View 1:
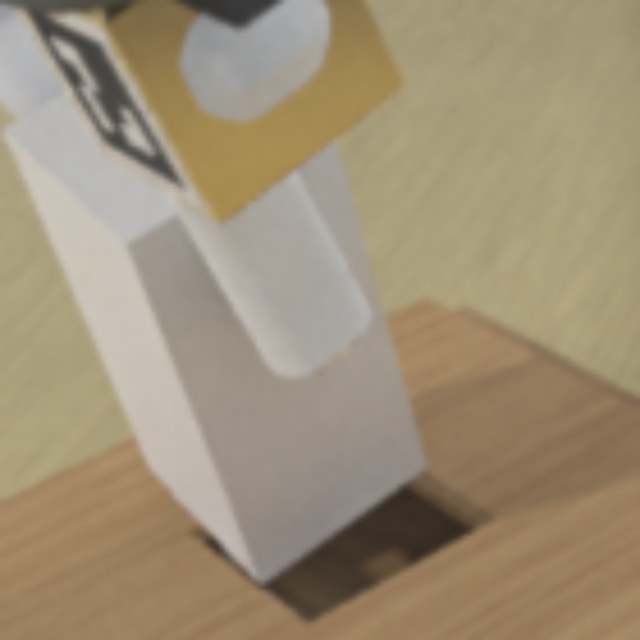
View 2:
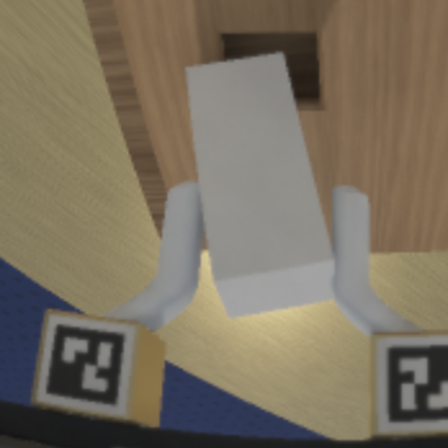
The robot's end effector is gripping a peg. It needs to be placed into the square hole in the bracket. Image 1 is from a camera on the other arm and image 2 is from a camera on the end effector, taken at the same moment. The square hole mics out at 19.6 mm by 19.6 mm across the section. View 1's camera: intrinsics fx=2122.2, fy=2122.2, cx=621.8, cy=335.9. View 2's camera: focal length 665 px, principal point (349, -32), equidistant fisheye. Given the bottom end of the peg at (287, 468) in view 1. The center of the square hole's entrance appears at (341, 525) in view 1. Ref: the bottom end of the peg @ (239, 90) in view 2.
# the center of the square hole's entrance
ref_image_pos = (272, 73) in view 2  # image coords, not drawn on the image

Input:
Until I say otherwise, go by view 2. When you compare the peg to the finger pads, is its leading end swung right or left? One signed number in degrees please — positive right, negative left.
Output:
-14

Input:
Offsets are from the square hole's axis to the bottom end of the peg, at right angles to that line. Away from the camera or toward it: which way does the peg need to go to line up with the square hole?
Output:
toward

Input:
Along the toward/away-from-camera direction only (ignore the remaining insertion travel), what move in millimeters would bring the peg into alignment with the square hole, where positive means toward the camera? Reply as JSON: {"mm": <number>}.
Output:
{"mm": 2.4}

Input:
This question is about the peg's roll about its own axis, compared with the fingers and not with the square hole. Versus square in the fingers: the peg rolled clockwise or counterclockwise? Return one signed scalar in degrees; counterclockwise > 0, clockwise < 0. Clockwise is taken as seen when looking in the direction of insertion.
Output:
-1

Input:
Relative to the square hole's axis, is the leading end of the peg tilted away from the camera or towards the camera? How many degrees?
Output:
8 degrees towards

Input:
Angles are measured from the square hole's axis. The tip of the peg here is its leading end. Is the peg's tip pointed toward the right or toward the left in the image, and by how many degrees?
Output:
Toward the left, 16°

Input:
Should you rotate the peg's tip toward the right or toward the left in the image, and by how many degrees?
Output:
Toward the right, 16°
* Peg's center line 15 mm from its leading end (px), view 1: (250, 364)
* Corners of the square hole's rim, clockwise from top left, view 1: (201, 531), (369, 444), (484, 518), (309, 616)
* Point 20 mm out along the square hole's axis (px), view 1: (300, 344)
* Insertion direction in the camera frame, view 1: [0.12, 0.86, 0.50]
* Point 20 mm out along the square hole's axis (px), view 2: (262, 142)
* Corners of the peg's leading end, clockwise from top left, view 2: (185, 67), (283, 52), (287, 109), (200, 123)
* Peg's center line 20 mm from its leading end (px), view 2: (254, 172)
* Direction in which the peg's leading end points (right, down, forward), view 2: [-0.24, -0.65, 0.72]
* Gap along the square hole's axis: 4.2 mm
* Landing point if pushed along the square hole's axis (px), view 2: (241, 76)
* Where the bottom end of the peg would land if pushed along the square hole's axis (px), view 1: (296, 504)

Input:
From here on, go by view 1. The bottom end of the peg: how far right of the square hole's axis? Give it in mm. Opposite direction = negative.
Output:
-3.7

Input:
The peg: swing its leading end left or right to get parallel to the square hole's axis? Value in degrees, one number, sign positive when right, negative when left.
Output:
-4

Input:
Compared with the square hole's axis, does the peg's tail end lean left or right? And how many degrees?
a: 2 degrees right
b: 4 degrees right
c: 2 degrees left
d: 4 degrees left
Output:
d

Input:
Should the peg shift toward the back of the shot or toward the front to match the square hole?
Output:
Toward the front

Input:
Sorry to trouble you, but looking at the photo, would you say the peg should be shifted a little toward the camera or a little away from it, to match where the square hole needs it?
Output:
toward
